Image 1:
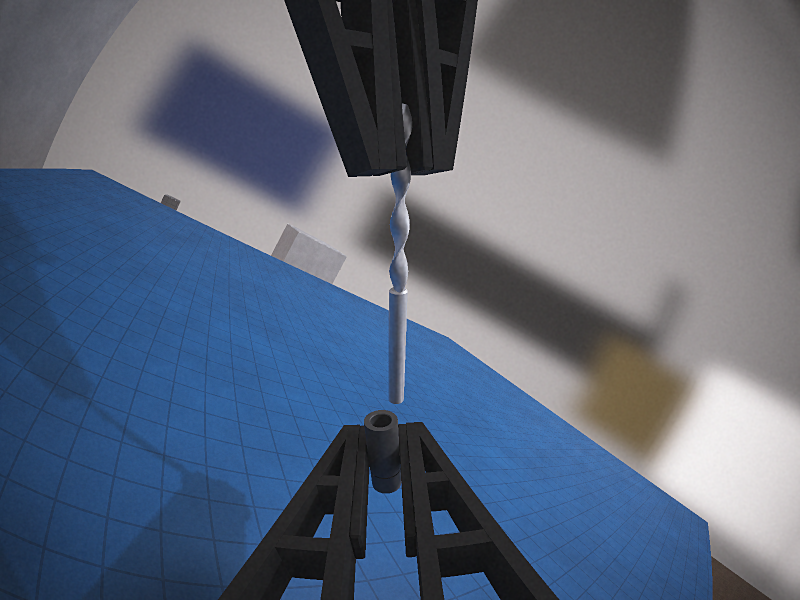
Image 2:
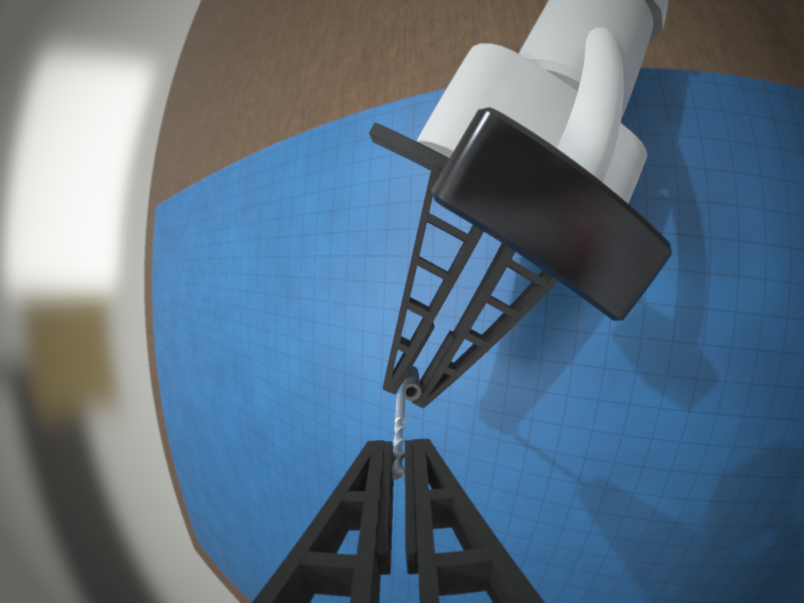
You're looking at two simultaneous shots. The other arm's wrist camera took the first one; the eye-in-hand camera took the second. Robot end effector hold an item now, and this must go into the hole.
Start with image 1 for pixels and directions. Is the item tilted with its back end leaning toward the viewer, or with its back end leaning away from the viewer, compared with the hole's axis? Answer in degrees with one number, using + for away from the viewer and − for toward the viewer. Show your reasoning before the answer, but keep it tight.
If it were straight, the item would be seen about 54° from end-on
It's seen about 49° from end-on
Its back end leans 54 - 49 = 5° toward the viewer, so its leading end points away from the viewer
=> -5

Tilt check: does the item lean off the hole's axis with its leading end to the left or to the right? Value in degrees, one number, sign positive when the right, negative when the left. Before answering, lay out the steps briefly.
Leading end at [396, 400]
50 mm back along its center line: [400, 176]
If it were straight, that would be at [385, 176]
The difference has a component of 14.3 px to the right
At about 5.44 px/mm, that's 14.3 / 5.44 = 2.6 mm
Its back end leans asin(2.6 / 50) = 3° that way, so its leading end points to the left
=> -3

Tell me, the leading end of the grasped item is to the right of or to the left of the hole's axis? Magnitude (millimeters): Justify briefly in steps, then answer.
Leading end at [396, 400], hole at [380, 420]
Gap along the axis ≈ 4.3 mm
Pushed straight in, it lands at [396, 414]
Its miss has a component of 16.4 px to the right
Scale that way ≈ 4.15 px/mm
Offset = 16.4 / 4.15 = 4.0 mm
=> Right, 4.0 mm

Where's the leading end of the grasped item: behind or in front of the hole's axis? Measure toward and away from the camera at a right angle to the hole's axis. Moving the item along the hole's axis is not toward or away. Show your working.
Image 1: leading end at [396, 400], hole at [380, 420]
Image 2: leading end at [401, 396], hole at [411, 392]
Let g be the gap along the axis, d the offset away from image 1's camera, and s the offset to the right in image 1
s ≈ 4.0 mm
In image 1 it looks 4.5 mm out along the axis: 0.78 g + 0.63 d - 0.02 s = 4.5
In image 2 it looks -4.4 mm across the axis (right is positive): -0.49 d - 0.87 s = -4.4
Solving: g = 4.4 mm, d = 1.9 mm
=> Behind
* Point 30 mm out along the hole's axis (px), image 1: [371, 301]
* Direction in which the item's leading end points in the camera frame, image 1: [-0.02, 0.91, 0.41]
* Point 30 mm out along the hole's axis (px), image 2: [413, 426]
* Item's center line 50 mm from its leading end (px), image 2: [399, 451]
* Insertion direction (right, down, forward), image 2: [0.00, -0.15, 0.99]
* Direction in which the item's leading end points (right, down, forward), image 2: [0.01, -0.04, 1.00]
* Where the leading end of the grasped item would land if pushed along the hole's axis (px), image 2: [401, 392]
